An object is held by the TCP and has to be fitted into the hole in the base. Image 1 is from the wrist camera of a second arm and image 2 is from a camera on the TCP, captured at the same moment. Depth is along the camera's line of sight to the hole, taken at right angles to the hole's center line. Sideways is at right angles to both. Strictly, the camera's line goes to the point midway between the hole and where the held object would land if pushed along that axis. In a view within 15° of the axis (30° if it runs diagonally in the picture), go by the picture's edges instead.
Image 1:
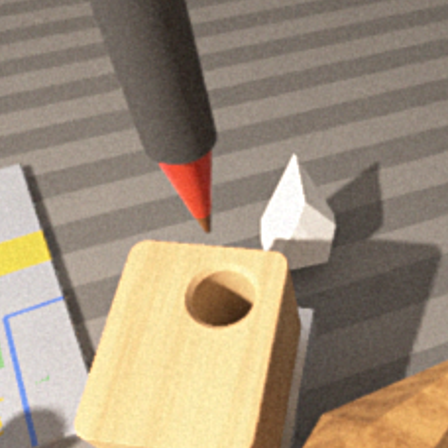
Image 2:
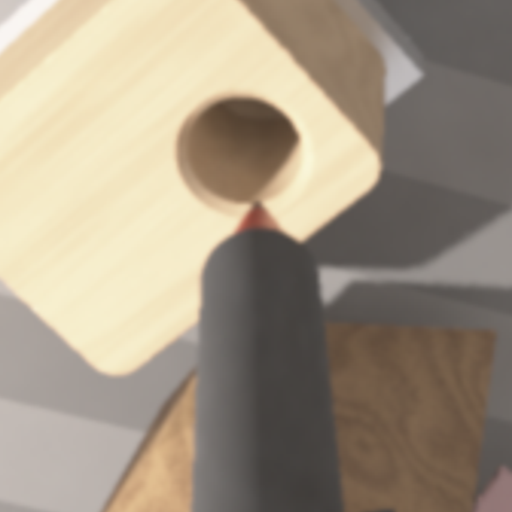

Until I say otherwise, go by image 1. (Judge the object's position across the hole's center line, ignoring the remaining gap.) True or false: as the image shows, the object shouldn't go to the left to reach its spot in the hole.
False
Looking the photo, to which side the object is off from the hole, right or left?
Right
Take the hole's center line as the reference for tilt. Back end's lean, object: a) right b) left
a
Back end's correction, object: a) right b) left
b
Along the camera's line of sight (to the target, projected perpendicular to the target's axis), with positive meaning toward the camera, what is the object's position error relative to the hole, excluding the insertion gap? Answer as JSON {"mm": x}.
{"mm": -4}
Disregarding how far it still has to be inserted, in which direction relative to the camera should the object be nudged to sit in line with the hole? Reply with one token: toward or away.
toward
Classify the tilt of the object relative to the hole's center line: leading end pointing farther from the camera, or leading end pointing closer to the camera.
closer
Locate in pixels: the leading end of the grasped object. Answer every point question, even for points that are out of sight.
(208, 231)
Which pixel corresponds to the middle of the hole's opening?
(222, 295)
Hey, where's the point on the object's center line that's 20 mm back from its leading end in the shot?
(187, 162)
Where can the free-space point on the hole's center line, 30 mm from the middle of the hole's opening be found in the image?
(192, 224)
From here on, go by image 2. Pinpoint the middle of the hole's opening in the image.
(244, 155)
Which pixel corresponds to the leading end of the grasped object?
(257, 205)
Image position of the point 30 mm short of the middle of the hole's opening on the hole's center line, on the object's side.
(224, 252)
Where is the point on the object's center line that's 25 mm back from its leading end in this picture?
(260, 281)
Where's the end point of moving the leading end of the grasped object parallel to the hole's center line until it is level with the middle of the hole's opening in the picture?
(269, 138)
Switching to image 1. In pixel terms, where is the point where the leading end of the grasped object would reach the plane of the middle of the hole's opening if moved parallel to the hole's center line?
(227, 280)
